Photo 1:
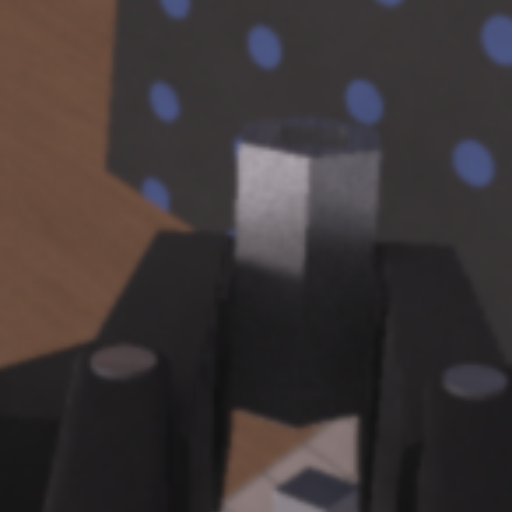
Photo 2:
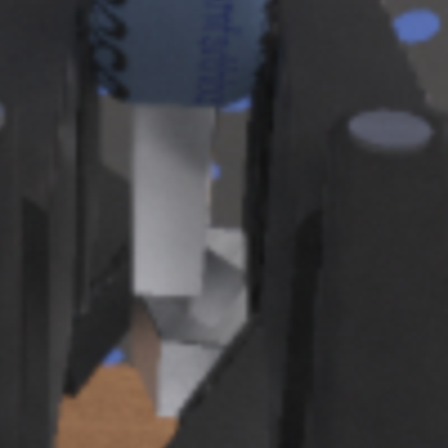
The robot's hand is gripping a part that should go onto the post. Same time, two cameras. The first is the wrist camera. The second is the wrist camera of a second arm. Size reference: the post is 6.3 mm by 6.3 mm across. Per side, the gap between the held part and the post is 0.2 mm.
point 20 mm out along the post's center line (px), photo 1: (328, 302)
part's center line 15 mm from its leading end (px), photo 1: (304, 255)
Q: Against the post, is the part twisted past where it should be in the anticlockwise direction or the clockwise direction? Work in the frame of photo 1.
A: anticlockwise
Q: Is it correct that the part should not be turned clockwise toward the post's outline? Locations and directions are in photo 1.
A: No
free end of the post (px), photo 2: (167, 263)
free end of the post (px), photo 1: (316, 487)
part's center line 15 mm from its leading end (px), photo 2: (199, 333)
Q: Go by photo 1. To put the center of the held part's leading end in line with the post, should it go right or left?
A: right
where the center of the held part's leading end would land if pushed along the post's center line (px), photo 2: (208, 253)
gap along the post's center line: 8.4 mm
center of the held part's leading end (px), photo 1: (296, 397)
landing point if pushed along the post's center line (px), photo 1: (292, 471)
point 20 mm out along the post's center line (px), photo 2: (164, 331)
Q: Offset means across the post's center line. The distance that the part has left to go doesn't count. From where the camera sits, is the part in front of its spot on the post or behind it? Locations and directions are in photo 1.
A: behind
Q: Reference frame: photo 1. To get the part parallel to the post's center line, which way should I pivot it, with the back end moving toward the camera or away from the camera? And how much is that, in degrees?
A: 0 degrees
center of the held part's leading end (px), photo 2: (204, 284)
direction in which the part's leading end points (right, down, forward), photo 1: [-0.05, 0.95, 0.32]
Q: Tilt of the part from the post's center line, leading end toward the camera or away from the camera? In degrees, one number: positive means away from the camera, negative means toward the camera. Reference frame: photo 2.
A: 0
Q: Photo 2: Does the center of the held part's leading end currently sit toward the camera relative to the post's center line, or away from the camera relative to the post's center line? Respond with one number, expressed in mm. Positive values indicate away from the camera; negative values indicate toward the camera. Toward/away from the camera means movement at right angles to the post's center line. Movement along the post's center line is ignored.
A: 1.3
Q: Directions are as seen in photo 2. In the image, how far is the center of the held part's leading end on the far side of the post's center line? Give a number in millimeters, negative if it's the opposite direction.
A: 1.3
